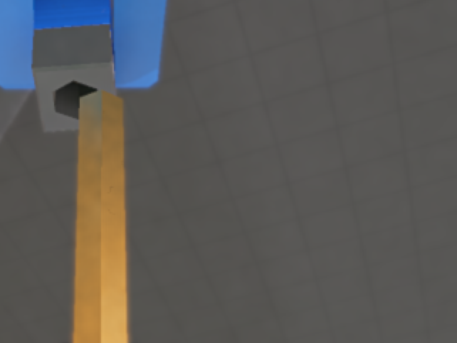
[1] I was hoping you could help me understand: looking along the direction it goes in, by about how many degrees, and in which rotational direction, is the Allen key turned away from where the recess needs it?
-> 6.3° clockwise
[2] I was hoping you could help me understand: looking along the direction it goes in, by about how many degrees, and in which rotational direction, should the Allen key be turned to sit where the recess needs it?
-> 6.3° counterclockwise
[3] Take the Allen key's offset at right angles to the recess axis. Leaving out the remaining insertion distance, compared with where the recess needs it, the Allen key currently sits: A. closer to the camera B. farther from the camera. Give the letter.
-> A
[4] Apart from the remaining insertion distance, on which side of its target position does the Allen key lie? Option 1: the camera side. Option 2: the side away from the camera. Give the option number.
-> 1
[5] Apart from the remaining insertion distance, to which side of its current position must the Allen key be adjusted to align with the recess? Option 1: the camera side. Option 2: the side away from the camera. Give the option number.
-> 2
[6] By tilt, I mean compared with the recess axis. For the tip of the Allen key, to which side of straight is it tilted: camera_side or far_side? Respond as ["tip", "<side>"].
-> ["tip", "camera_side"]
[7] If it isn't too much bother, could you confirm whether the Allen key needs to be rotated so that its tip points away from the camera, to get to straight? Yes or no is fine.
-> Yes
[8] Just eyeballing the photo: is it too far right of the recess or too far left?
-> It's too far right.
